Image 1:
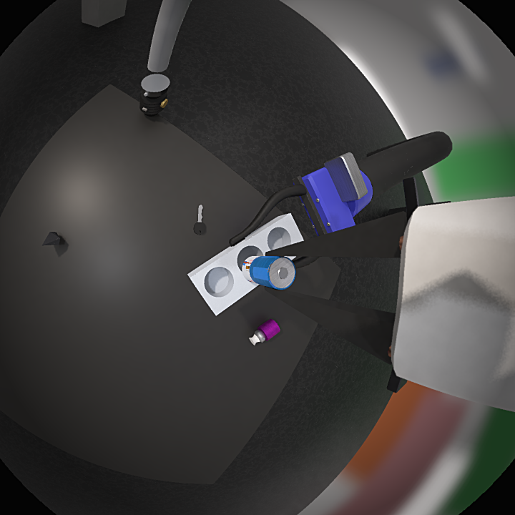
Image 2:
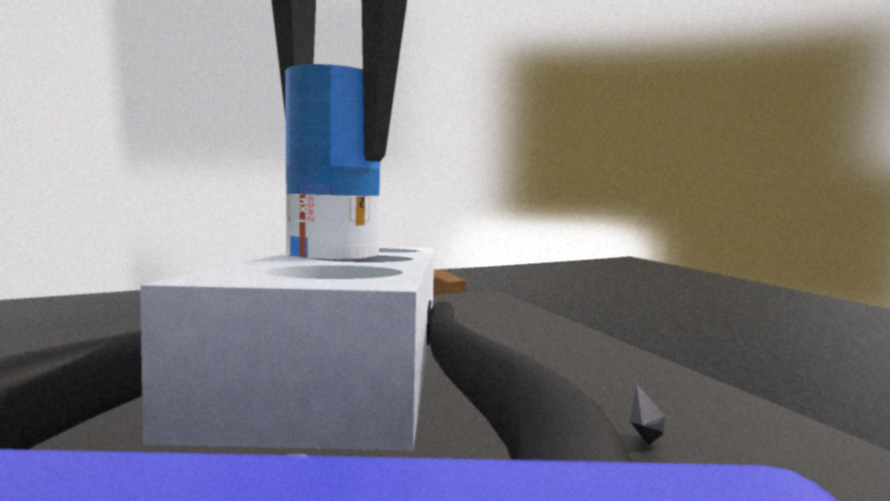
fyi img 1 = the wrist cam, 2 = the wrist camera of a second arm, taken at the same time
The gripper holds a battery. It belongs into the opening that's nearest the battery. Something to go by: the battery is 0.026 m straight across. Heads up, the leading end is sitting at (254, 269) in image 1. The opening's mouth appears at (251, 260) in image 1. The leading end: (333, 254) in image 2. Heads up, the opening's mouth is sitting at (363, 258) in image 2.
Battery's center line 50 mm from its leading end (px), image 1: (282, 273)
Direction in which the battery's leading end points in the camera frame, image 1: [-0.45, -0.01, 0.89]
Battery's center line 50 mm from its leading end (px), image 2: (334, 74)
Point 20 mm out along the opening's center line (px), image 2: (364, 187)
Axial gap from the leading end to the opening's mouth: 0.7 mm
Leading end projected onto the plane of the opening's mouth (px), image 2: (333, 256)
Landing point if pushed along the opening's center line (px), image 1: (253, 269)
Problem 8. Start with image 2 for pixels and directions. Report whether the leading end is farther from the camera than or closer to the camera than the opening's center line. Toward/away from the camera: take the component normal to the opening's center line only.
Farther
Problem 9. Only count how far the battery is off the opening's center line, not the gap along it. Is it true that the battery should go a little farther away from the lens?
No
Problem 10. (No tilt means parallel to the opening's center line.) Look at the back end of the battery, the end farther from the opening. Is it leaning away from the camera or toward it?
Toward it
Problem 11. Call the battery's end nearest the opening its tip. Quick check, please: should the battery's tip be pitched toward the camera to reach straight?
Yes
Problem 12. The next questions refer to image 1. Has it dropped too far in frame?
Yes
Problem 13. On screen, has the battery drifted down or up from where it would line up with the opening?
Down
